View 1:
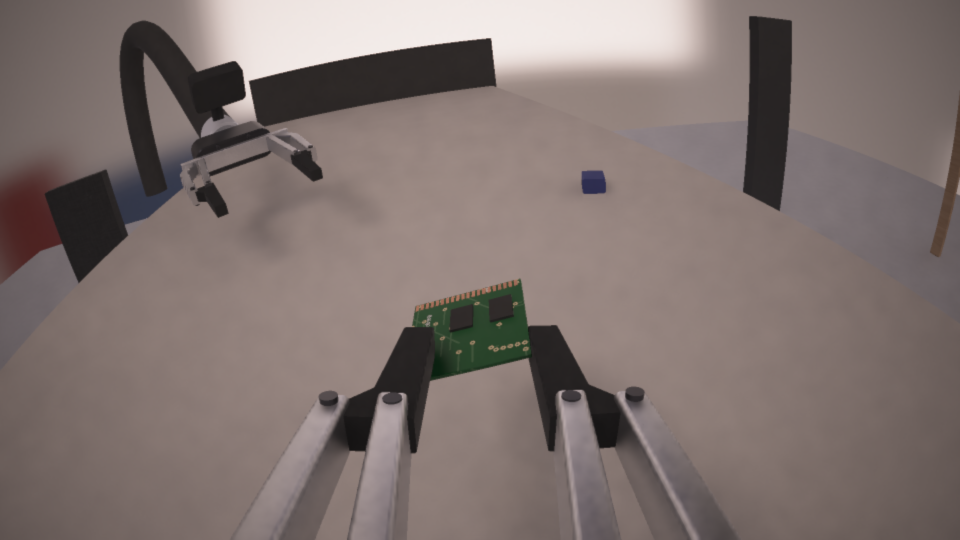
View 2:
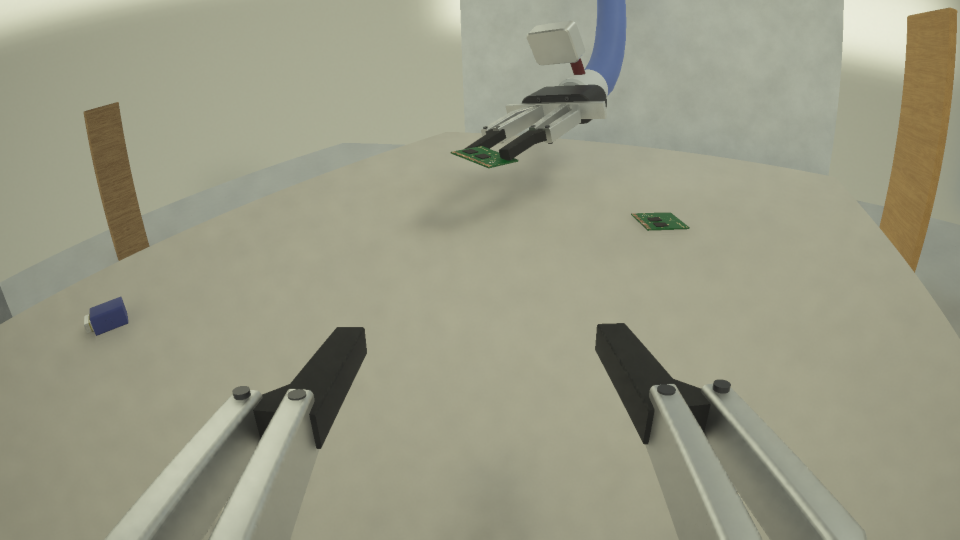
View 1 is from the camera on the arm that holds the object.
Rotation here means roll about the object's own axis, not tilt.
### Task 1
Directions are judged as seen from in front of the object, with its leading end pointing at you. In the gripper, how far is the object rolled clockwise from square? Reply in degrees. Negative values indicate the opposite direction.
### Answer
17

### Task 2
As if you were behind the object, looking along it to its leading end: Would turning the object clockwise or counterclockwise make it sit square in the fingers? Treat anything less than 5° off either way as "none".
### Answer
clockwise

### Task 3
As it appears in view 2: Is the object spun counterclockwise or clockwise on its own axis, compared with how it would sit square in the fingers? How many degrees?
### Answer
clockwise, 17°

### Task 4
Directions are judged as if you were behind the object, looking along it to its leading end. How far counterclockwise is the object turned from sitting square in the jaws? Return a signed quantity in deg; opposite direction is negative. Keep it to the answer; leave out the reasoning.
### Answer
17
